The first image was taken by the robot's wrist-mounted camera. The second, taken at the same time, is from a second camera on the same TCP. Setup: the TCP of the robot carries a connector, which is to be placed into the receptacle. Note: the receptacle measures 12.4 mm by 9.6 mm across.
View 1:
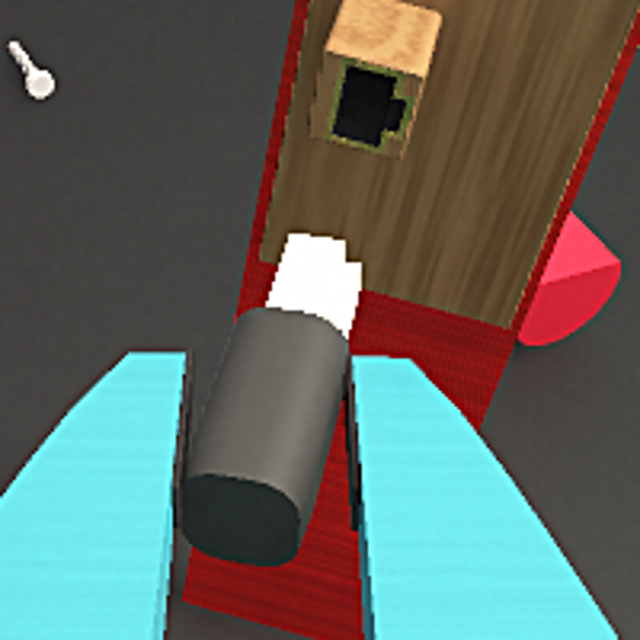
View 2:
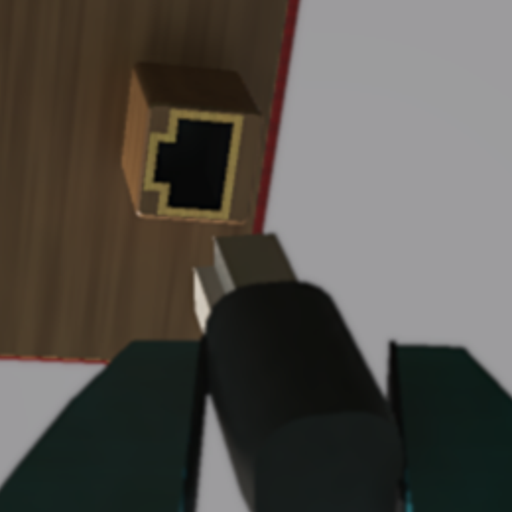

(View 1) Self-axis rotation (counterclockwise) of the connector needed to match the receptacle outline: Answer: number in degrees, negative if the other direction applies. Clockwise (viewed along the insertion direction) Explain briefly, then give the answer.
Across its leading end, its midline runs from (282, 267) to (351, 277)
Matched to the receptacle, that would run from (283, 263) to (350, 281)
So it's rolled about 9° counterclockwise
Final answer: -9
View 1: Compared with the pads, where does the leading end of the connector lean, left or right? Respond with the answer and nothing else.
right
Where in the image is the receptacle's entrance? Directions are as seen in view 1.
(363, 106)
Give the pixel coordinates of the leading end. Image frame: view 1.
(316, 272)
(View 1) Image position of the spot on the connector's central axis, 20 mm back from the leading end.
(282, 382)
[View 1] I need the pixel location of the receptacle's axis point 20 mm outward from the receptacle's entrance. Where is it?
(338, 186)
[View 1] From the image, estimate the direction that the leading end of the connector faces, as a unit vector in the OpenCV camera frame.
[0.21, -0.67, 0.71]
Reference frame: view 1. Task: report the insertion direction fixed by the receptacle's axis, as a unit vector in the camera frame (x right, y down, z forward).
[0.21, -0.67, 0.71]
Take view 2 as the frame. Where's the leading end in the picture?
(245, 283)
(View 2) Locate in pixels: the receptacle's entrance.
(199, 165)
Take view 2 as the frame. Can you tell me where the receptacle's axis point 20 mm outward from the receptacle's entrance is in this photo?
(225, 224)
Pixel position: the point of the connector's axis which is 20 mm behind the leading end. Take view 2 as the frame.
(281, 370)
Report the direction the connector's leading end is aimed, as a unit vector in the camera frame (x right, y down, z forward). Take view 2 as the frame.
[-0.22, -0.45, 0.87]
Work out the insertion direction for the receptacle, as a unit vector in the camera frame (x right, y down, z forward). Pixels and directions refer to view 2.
[-0.22, -0.45, 0.87]
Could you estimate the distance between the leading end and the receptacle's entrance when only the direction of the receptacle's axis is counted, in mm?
37.6 mm
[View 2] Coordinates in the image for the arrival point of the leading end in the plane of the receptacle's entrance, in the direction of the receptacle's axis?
(194, 161)
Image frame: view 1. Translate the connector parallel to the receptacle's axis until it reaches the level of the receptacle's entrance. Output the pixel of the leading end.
(367, 110)
